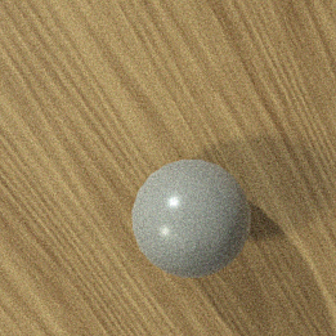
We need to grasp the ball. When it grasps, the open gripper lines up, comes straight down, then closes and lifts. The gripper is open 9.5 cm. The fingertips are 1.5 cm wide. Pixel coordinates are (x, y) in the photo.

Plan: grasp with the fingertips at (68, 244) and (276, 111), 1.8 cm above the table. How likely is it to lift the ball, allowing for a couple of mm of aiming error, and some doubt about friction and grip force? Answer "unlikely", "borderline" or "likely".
likely
